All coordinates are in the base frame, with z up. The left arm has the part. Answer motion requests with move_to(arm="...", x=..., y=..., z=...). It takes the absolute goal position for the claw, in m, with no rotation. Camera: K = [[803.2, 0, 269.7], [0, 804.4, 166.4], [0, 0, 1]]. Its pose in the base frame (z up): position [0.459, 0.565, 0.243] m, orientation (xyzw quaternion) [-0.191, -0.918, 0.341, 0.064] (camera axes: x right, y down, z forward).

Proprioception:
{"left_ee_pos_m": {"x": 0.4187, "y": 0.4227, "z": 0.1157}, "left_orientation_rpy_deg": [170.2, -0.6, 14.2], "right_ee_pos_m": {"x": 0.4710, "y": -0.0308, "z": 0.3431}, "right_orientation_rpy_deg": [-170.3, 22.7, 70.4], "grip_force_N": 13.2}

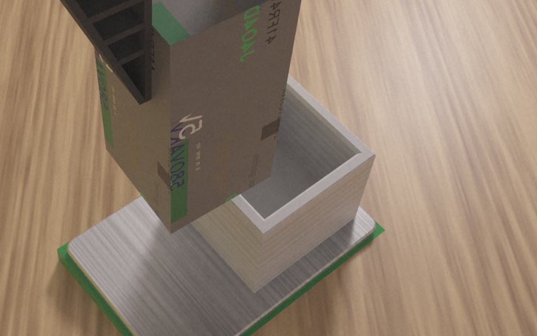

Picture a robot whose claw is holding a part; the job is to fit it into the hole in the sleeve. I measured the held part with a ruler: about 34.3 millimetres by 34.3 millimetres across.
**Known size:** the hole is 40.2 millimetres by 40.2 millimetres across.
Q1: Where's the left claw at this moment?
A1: {"x": 0.4187, "y": 0.4227, "z": 0.1157}
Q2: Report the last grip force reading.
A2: 13.2 N
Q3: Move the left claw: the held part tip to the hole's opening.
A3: move_to(arm="left", x=0.3875, y=0.4109, z=0.0986)
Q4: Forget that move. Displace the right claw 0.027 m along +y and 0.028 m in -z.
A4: move_to(arm="right", x=0.4710, y=-0.0038, z=0.3151)
